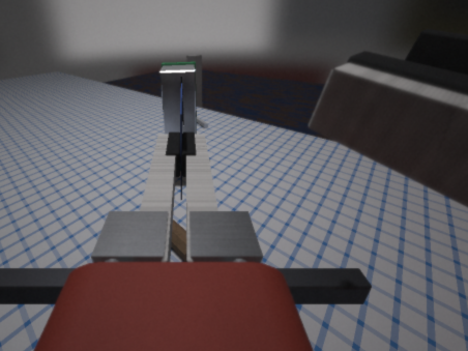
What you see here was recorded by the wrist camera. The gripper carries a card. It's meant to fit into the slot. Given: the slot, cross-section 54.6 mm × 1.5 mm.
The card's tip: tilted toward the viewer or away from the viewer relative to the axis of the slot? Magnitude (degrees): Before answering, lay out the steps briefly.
Tip at (181, 112)
50 mm back along its center line: (181, 134)
If it were straight, that would be at (180, 137)
The difference has a component of 2.7 px toward the viewer
At about 1.28 px/mm, that's 2.7 / 1.28 = 2.1 mm
Its rear end leans asin(2.1 / 50) = 2° that way, so its tip points away from the viewer
=> away, 2°
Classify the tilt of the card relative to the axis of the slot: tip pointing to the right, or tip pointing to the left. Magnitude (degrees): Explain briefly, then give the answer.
Tip at (181, 112)
50 mm back along its center line: (181, 134)
If it were straight, that would be at (180, 137)
The difference has a component of 0.8 px to the right
At about 1.42 px/mm, that's 0.8 / 1.42 = 0.6 mm
Its rear end leans asin(0.6 / 50) = 1° that way, so its tip points to the left
=> left, 1°
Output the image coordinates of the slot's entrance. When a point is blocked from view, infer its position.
(182, 102)
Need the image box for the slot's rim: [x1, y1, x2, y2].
[180, 77, 183, 124]
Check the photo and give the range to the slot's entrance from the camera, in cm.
24.5 cm
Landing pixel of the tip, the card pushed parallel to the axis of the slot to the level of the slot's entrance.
(182, 100)
